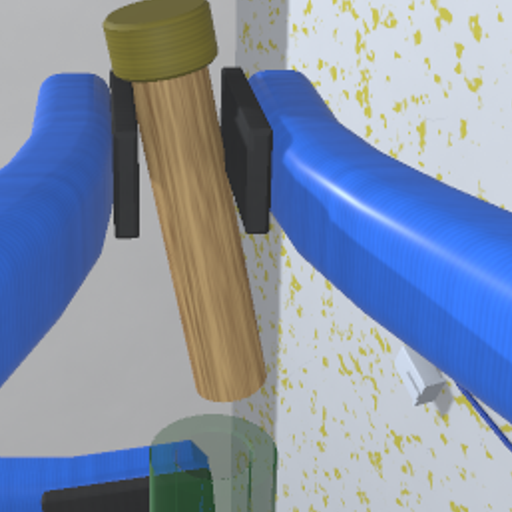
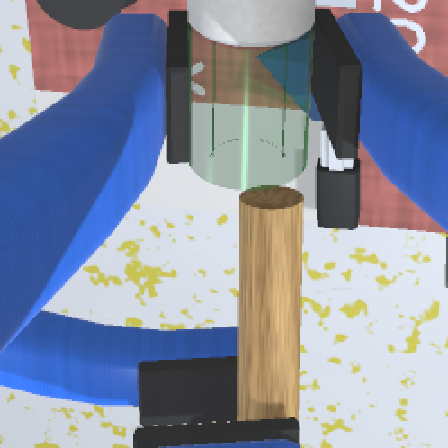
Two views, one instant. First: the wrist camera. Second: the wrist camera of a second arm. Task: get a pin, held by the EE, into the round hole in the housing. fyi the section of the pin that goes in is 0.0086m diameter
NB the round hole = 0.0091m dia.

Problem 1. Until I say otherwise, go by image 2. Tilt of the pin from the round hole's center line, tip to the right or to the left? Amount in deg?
left, 1 degree

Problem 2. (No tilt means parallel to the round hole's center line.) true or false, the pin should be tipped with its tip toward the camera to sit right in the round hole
true

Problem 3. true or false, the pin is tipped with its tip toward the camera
false

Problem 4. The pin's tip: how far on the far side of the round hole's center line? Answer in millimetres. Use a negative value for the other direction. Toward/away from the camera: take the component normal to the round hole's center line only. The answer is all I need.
3

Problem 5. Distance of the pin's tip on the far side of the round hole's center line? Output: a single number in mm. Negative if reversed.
3
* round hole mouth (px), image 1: (213, 452)
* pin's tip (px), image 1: (231, 379)
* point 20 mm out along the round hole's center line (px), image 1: (216, 300)
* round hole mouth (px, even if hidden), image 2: (247, 158)
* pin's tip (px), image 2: (271, 196)
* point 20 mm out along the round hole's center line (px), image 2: (244, 286)
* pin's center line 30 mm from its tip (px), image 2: (268, 399)
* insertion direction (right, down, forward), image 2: [0.04, -0.92, -0.38]
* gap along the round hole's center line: 7 mm
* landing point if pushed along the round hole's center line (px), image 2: (273, 148)
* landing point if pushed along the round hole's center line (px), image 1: (229, 433)

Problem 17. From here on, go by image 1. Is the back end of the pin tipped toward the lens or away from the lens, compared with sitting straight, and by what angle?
Toward the lens, 2°

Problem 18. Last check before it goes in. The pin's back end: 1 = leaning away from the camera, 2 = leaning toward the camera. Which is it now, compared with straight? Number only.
2
